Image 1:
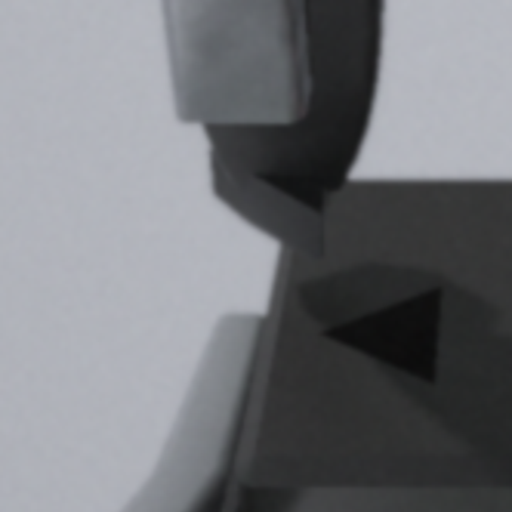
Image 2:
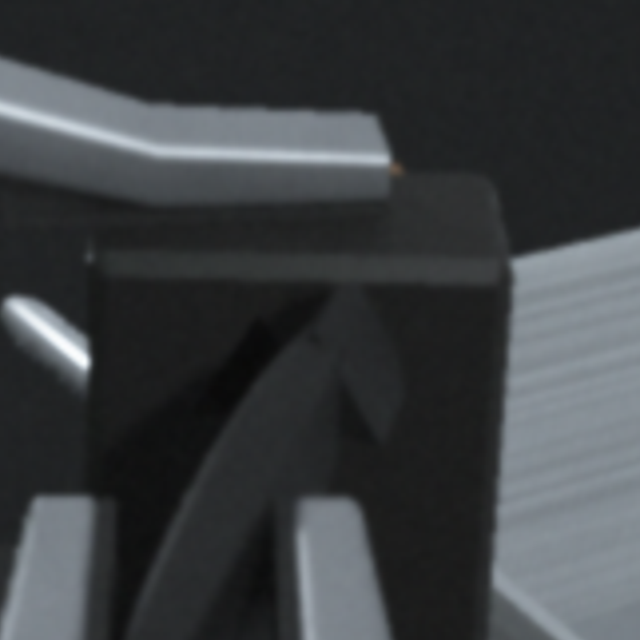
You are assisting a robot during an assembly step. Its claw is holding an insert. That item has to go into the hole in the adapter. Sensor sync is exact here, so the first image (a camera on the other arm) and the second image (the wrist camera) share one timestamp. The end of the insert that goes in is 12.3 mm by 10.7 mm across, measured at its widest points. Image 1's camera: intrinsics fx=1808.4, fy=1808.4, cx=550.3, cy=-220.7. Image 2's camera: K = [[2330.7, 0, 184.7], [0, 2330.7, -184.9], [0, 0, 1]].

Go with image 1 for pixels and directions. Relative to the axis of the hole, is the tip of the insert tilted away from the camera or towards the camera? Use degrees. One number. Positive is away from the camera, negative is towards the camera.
20
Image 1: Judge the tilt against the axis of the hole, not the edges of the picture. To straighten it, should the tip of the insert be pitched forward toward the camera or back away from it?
The tip should be pitched forward toward the camera.
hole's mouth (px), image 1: (398, 333)
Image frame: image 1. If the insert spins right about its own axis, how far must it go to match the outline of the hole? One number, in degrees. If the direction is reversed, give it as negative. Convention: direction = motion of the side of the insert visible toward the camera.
-1
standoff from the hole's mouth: 5 mm
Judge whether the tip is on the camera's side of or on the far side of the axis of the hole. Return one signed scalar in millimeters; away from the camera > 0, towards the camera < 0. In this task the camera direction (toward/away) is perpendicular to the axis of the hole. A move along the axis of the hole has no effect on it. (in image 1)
10
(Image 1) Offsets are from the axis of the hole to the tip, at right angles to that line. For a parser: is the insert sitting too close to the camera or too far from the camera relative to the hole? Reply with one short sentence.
It is too far from the camera.
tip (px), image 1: (290, 226)
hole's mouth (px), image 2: (256, 382)
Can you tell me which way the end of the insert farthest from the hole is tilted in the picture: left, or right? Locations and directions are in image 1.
Right
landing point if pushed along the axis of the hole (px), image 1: (294, 268)
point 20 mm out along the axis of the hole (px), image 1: (390, 157)
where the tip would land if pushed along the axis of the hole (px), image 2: (352, 286)
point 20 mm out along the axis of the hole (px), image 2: (260, 512)
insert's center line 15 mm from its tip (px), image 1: (287, 138)
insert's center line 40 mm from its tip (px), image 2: (205, 612)
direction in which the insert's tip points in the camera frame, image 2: [0.35, -0.38, 0.85]
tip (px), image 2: (356, 315)
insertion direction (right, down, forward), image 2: [0.01, -0.33, 0.94]
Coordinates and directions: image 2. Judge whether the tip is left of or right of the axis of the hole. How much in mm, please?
right, 10 mm
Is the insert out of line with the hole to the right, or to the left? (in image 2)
right
